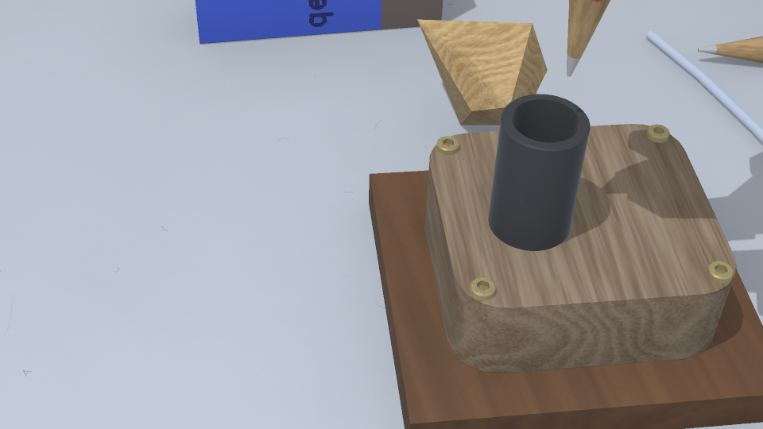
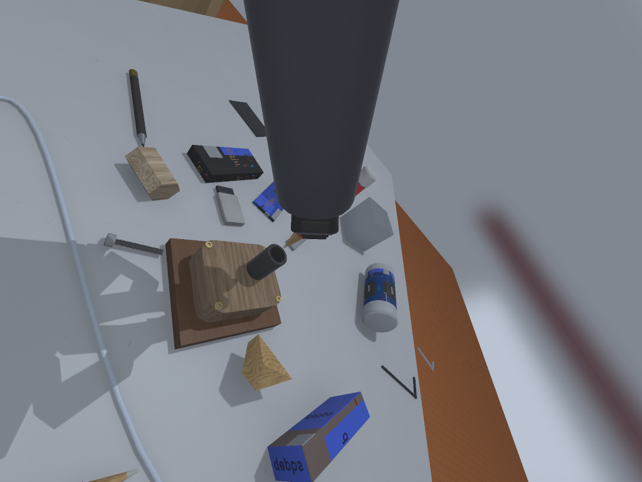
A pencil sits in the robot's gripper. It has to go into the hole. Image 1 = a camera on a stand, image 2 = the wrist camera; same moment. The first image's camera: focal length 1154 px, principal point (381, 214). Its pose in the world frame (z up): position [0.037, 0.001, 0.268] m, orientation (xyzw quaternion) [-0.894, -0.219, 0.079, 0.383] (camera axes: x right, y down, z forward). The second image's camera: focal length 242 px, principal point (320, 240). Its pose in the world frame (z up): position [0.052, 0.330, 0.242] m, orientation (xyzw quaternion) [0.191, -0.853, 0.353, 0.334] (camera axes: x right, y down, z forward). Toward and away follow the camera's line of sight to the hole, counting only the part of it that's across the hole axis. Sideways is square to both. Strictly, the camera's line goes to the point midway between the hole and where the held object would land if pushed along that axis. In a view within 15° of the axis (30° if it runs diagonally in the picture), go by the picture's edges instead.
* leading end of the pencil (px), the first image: (568, 75)
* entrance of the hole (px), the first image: (545, 120)
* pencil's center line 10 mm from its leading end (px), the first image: (579, 37)
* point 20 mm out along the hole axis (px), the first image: (557, 46)
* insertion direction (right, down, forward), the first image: [-0.03, 0.72, 0.69]
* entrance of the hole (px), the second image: (277, 254)
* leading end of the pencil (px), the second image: (283, 247)
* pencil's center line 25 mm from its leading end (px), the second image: (303, 231)
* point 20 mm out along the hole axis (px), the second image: (293, 242)
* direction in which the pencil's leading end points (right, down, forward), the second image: [-0.65, 0.50, 0.57]
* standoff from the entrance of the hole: 12 mm
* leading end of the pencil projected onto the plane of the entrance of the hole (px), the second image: (274, 254)
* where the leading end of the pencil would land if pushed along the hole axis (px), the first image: (561, 118)

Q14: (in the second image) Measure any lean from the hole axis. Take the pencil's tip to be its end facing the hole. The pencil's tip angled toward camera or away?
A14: away

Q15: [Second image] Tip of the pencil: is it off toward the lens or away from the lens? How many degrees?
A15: Away from the lens, 2.6°

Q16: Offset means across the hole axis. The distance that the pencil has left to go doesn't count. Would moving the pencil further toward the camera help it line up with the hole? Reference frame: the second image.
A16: No

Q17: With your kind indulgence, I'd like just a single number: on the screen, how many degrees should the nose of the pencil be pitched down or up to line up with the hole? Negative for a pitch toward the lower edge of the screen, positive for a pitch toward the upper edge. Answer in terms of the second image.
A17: +3.1°

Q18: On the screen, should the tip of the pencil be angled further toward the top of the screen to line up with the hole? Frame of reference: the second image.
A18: Yes

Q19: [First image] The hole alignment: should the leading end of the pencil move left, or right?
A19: left

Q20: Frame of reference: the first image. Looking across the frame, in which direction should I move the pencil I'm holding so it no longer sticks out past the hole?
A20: To the left.

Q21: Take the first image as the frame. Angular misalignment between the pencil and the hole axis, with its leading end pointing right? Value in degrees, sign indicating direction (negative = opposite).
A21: -4.0

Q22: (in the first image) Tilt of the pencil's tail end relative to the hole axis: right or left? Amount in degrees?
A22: 4.0° right
